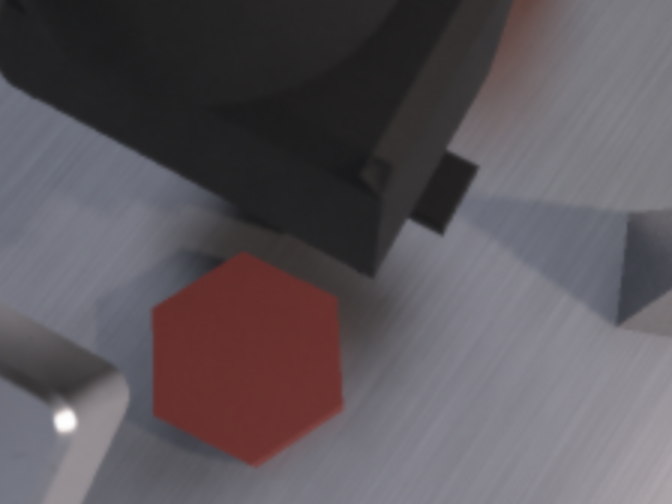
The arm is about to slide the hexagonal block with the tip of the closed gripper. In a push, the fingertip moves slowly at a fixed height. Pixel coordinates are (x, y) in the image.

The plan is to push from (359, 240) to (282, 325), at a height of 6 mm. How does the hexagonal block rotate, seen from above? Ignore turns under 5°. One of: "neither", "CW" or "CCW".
neither
